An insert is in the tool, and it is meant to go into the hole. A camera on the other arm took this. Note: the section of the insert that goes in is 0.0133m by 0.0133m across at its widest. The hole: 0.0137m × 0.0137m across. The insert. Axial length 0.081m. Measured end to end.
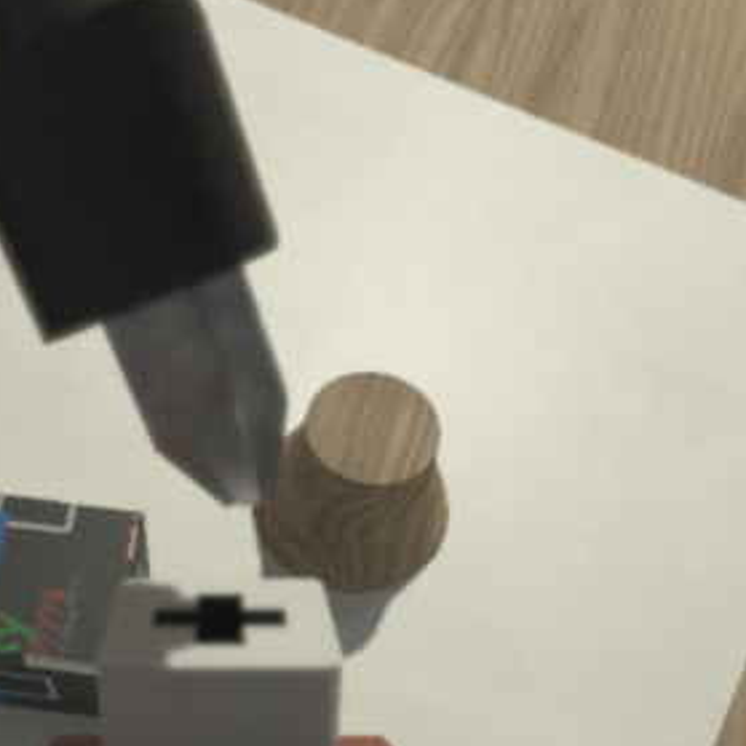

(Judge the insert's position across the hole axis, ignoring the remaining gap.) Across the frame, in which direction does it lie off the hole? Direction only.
right
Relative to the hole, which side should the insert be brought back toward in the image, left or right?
Left
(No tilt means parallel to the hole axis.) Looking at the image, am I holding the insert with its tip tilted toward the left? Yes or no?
No
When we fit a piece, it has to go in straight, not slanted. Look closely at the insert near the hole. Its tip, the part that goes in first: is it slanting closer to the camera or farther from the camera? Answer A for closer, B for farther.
B
